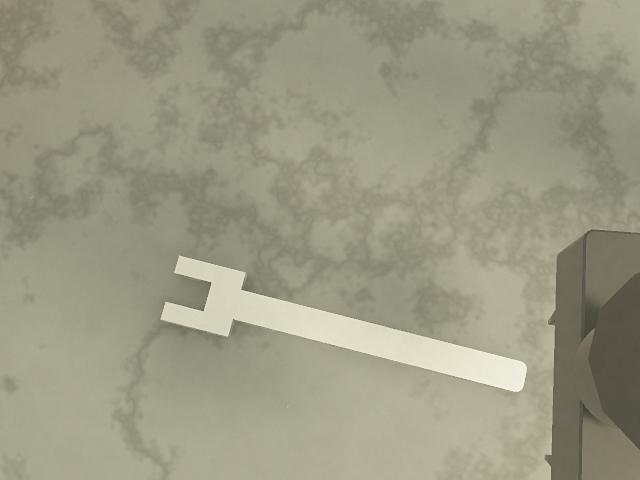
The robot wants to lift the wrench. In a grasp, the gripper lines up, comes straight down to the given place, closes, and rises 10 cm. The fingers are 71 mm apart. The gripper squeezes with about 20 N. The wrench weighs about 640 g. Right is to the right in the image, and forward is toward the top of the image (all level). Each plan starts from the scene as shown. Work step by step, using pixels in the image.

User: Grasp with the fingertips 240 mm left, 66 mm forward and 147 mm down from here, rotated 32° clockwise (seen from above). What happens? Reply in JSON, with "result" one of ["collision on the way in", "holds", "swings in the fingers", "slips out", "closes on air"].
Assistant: Open fingertips: (133, 346) and (194, 267)
Their height above the table: 4 mm
Way in: a finger hits the wrench at (196, 267).
Answer: {"result": "collision on the way in"}

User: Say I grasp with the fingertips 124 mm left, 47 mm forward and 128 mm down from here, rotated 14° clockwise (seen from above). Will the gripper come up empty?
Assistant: Open fingertips: (309, 377) and (342, 281)
Their height above the table: 23 mm
Way in: clear.
Between the pads: nothing. They close 11 mm short of it.
Answer: Yes.
